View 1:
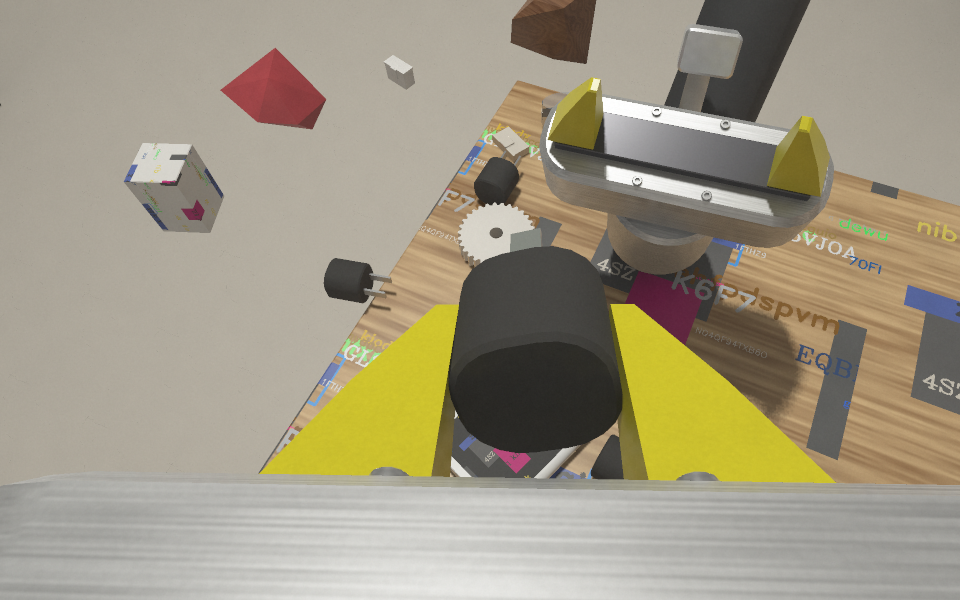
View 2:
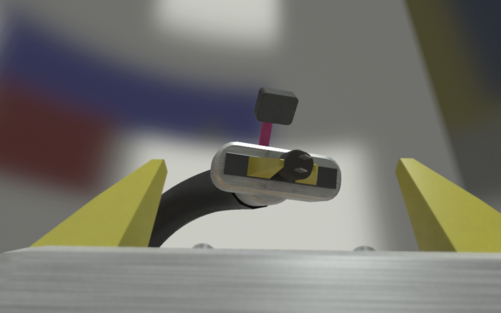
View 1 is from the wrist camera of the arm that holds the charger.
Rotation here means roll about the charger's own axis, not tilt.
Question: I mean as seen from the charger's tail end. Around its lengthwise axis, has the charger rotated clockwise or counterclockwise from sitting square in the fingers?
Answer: Counterclockwise
